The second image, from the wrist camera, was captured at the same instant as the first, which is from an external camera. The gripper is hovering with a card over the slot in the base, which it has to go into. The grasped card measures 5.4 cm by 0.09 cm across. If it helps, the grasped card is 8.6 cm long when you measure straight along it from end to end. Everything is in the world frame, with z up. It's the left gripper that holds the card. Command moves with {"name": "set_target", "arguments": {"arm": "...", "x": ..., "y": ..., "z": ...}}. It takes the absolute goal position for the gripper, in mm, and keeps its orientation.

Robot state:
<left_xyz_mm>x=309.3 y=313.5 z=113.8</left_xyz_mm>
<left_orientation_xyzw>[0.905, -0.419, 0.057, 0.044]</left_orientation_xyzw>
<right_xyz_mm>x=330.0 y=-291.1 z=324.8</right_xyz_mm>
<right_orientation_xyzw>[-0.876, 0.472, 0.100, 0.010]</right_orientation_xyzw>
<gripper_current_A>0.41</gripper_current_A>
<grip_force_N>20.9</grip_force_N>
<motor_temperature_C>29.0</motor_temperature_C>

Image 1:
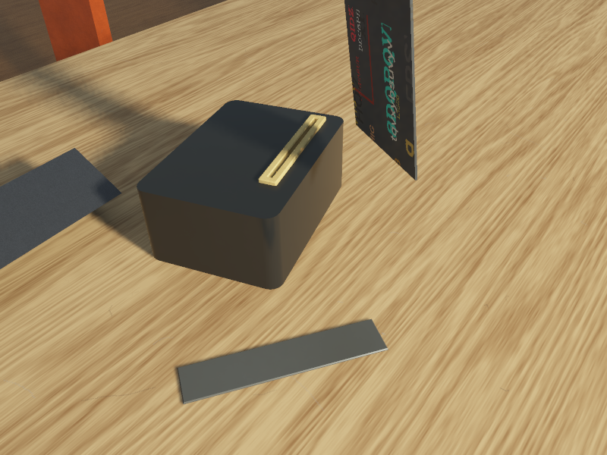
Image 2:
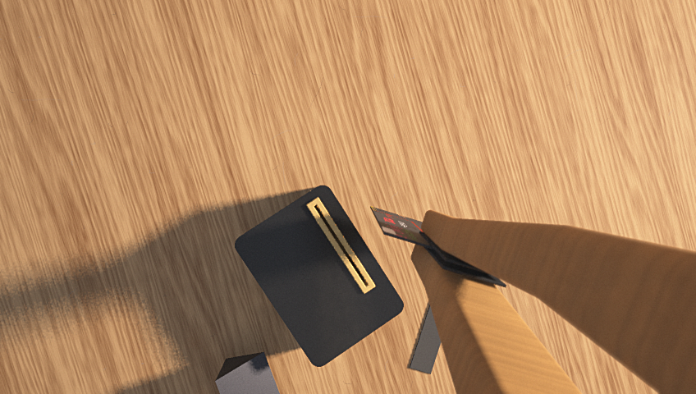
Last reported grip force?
20.9 N
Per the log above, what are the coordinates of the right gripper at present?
x=330.0 y=-291.1 z=324.8
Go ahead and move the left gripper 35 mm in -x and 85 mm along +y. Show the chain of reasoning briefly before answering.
Now at x=309.3 y=313.5 z=113.8
Move by x=-35.0 y=85.0 z=0.0
x: 309.3 - 35.0 = 274.3
y: 313.5 + 85.0 = 398.5
z: 113.8 + 0.0 = 113.8
So: {"name": "set_target", "arguments": {"arm": "left", "x": 274.3, "y": 398.5, "z": 113.8}}
